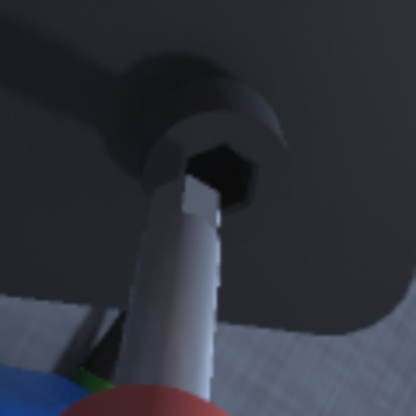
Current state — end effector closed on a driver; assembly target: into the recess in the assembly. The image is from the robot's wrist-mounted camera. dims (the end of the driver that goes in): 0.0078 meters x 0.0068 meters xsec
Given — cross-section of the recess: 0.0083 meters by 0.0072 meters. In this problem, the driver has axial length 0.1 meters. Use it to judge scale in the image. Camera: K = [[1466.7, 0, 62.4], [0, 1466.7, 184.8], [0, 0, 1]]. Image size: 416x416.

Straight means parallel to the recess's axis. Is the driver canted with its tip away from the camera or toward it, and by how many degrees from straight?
Tip away from the camera, 3°
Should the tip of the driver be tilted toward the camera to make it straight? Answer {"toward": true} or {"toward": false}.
{"toward": true}
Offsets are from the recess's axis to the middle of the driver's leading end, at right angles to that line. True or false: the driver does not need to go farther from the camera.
False
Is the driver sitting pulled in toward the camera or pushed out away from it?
Pulled in toward the camera, 0.9 mm.
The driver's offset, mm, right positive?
-3.8 mm
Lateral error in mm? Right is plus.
-3.8 mm
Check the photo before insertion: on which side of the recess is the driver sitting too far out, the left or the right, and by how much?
The left, 3.8 mm
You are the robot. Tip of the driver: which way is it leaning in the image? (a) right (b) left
a
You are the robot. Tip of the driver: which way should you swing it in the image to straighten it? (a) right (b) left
b
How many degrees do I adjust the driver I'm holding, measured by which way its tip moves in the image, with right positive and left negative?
-7°
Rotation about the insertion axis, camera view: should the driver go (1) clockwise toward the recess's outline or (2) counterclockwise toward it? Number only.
1
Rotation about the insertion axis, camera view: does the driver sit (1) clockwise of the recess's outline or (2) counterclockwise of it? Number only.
2
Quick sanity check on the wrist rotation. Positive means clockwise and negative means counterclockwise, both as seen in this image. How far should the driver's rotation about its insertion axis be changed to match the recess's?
8°
